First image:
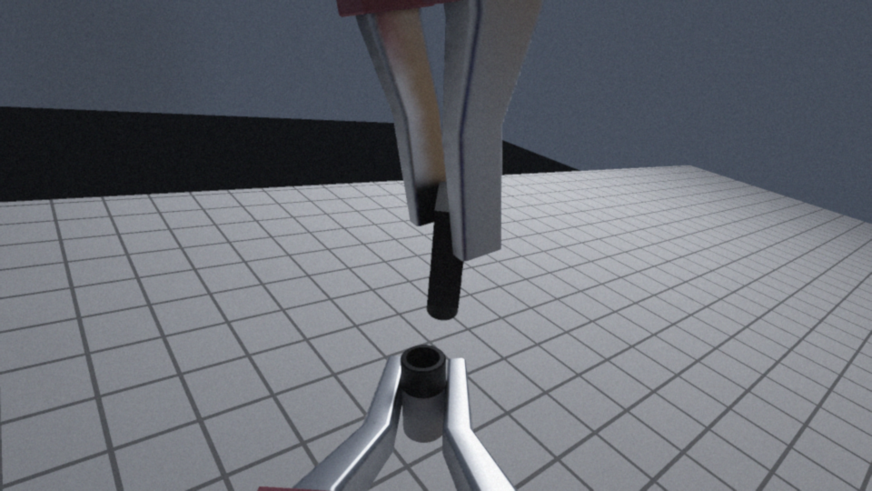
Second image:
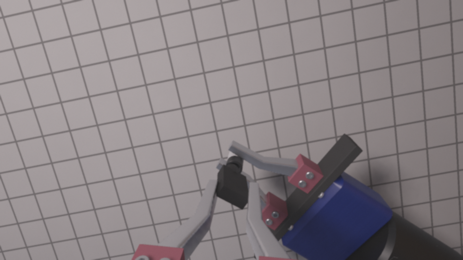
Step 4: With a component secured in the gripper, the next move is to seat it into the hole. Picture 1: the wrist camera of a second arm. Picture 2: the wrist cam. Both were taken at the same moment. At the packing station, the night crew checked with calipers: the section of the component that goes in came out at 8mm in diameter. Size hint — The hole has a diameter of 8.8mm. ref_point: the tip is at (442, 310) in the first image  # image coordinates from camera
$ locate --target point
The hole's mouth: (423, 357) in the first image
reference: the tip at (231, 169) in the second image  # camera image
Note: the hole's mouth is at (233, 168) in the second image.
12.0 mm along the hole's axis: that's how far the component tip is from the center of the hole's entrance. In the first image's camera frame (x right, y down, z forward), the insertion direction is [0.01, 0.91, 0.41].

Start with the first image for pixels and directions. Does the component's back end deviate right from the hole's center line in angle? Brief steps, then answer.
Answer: Tip at (442, 310)
20 mm back along its center line: (449, 242)
If it were straight, that would be at (442, 237)
The difference has a component of 6.6 px right
At about 4.29 px/mm, that's 6.6 / 4.29 = 1.5 mm
Its back end leans asin(1.5 / 20) = 4° that way, so its tip points left
Answer: Yes
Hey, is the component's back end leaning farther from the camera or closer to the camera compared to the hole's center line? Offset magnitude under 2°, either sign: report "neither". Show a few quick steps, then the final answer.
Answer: If it were straight, the component would be seen about 58° from end-on
It's seen about 52° from end-on
Its back end leans 58 - 52 = 6° closer to the camera, so its tip points farther from the camera
Answer: Closer
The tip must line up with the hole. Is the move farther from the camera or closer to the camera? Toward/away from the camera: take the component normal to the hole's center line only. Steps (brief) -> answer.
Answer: The first image: tip at (442, 310), hole at (423, 357)
The second image: tip at (231, 169), hole at (233, 168)
Let g be the gap along the axis, d the offset away from the first image's camera, and s the offset to the right in the first image
s ≈ 5.0 mm
In the first image it looks 11.3 mm out along the axis: 0.8 g + 0.6 d - 0.02 s = 11.3
In the second image it looks -1.3 mm across the axis (right is positive): -0.96 d + 0.29 s = -1.3
Solving: g = 12.1 mm, d = 2.9 mm
Answer: Closer
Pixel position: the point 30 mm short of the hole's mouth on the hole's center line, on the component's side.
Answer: (420, 251)
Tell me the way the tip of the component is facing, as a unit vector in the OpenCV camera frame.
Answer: [-0.07, 0.86, 0.50]
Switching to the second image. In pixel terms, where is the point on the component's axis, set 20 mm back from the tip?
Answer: (232, 186)
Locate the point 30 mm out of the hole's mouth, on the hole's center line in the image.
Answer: (228, 193)
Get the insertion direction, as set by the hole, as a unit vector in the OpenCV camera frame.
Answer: [0.12, -0.33, 0.94]
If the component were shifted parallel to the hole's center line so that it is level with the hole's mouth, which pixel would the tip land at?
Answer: (233, 160)
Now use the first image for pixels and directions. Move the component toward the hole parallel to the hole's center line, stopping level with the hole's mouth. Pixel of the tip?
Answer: (442, 350)
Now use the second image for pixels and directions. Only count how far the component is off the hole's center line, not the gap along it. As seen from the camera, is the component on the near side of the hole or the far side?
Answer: near
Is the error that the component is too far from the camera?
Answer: No
